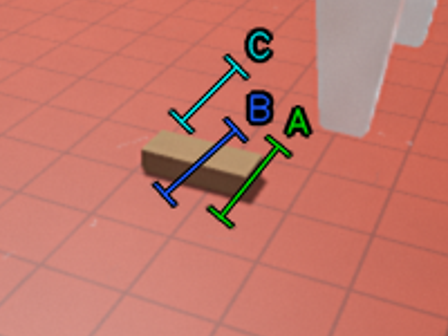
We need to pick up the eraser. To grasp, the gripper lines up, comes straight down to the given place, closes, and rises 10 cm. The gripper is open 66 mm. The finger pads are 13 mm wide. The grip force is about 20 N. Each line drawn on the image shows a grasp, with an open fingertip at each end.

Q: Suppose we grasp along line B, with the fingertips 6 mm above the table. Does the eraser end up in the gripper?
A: Yes
